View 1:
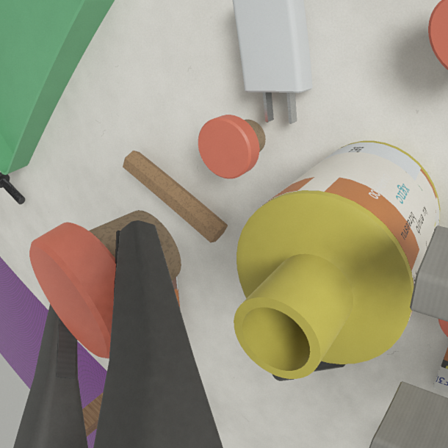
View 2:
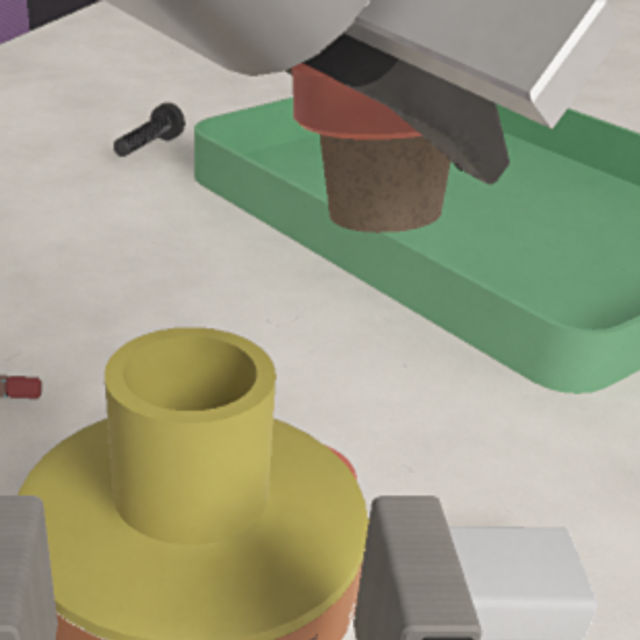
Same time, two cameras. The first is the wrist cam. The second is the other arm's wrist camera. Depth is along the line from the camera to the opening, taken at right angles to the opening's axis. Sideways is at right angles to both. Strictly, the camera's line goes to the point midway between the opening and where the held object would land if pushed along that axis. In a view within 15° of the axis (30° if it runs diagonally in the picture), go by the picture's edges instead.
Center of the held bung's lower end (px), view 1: [153, 245]
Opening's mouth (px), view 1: [275, 340]
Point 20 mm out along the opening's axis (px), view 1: [236, 384]
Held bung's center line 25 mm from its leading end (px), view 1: [71, 299]
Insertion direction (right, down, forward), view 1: [0.67, -0.47, 0.57]
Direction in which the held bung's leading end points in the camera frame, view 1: [0.73, -0.51, 0.45]
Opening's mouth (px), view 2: [190, 371]
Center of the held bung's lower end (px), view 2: [384, 213]
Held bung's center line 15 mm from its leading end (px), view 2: [387, 126]
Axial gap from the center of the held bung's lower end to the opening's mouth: 17 mm
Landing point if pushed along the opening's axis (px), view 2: [372, 300]
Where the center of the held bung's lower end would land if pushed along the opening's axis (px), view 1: [196, 217]
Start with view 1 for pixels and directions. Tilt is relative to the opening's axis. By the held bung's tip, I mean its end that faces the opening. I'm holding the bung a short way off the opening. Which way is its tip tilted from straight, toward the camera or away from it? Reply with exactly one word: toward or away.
toward
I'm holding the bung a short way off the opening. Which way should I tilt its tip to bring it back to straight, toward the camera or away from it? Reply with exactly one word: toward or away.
away
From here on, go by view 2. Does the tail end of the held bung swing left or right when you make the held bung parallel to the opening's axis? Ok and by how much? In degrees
Right, 5 degrees
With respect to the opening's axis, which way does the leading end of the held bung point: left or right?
Right
